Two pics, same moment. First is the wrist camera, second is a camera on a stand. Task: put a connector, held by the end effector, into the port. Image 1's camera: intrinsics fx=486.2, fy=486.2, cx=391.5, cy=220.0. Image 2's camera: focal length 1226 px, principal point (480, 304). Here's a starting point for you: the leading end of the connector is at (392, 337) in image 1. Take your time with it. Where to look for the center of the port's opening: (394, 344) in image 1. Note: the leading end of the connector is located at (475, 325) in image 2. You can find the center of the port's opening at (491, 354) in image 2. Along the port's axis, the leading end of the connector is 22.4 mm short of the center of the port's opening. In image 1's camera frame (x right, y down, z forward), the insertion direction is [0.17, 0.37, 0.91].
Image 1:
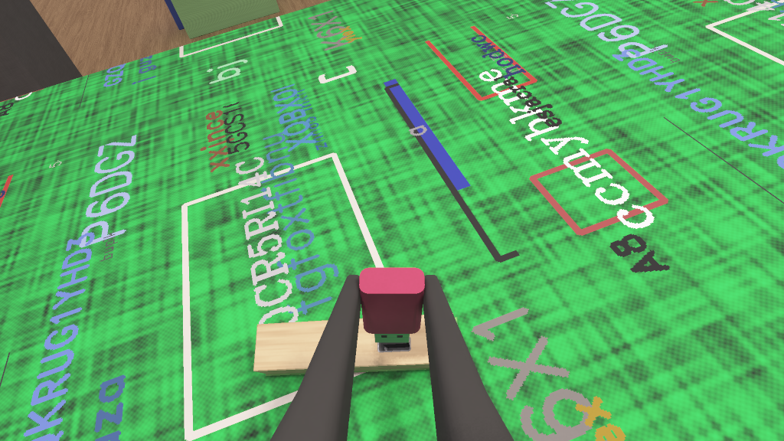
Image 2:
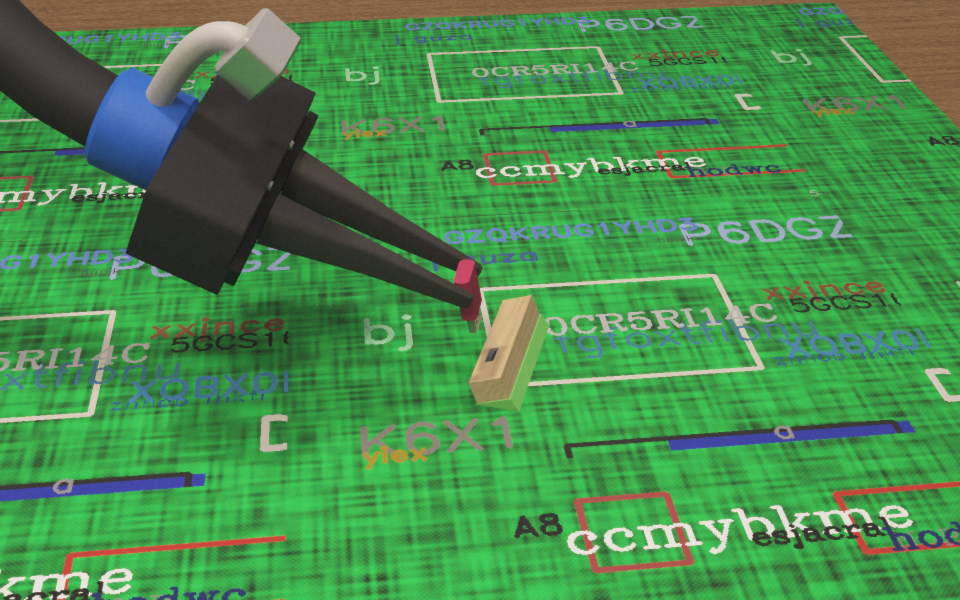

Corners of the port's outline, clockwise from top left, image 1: (378, 338), (409, 337), (409, 349), (379, 351)
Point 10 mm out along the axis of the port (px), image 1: (389, 340)
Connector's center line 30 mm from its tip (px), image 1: (392, 296)
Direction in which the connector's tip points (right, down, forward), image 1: [0.00, 0.60, 0.80]
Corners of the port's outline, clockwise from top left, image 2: (490, 349), (498, 347), (493, 360), (485, 361)
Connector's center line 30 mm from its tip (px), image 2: (467, 285)
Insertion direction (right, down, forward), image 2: [0.35, 0.82, 0.45]
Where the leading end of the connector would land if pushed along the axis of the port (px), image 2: (489, 358)
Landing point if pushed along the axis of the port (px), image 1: (401, 345)
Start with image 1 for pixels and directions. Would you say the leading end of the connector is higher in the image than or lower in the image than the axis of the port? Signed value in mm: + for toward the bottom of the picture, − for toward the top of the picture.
0.6
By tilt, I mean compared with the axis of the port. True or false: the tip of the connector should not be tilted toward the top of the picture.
False
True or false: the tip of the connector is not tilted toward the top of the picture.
True
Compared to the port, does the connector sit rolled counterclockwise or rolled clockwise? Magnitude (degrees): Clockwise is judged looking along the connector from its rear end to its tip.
0°
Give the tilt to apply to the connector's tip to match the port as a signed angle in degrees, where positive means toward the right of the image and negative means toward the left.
+10°
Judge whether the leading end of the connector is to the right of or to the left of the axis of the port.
Right
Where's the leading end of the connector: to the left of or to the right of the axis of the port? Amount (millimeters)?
Right, 3.1 mm
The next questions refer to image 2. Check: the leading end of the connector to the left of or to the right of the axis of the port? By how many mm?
Left, 1.9 mm
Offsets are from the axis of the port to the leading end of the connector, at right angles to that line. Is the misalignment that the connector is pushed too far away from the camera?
No
